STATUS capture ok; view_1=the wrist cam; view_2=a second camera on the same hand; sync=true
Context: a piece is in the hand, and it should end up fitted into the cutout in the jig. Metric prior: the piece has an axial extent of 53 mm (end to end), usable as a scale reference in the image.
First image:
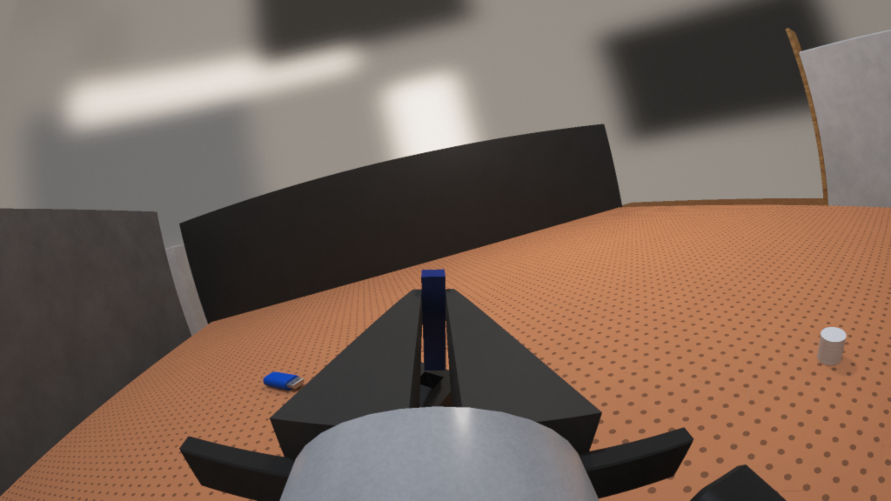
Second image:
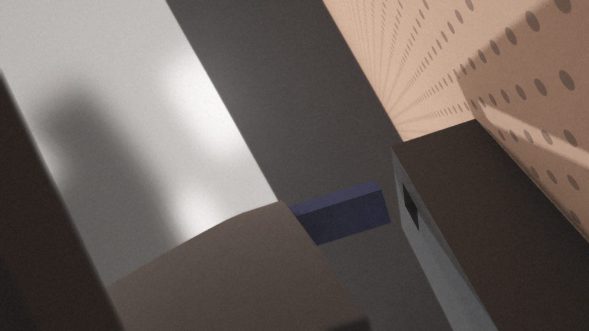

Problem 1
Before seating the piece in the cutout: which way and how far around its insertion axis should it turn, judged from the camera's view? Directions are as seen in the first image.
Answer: clockwise 29°
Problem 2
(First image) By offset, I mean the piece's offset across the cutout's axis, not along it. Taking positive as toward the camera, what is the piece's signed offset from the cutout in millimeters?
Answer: -4 mm
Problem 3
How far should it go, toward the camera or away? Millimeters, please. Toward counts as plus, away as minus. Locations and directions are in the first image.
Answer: +4 mm
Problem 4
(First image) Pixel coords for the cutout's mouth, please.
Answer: [429, 379]
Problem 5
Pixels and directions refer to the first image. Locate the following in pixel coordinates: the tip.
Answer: [434, 364]
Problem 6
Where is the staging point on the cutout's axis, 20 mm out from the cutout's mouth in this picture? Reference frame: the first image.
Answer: [428, 349]
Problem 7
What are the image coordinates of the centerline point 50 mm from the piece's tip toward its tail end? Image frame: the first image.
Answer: [433, 278]
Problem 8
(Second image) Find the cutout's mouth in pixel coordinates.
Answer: [410, 206]
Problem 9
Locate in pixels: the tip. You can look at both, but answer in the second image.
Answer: [382, 200]
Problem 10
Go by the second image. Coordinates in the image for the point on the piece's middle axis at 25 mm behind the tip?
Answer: [308, 223]
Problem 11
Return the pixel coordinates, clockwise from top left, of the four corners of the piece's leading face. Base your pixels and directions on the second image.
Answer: [373, 179], [381, 189], [391, 222], [382, 210]
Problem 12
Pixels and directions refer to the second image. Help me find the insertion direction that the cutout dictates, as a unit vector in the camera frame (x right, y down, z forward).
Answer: [0.95, -0.31, -0.03]
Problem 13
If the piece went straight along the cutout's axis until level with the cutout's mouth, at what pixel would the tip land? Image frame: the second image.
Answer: [404, 193]
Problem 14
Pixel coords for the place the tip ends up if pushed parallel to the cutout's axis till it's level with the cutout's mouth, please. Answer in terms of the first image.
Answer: [435, 375]
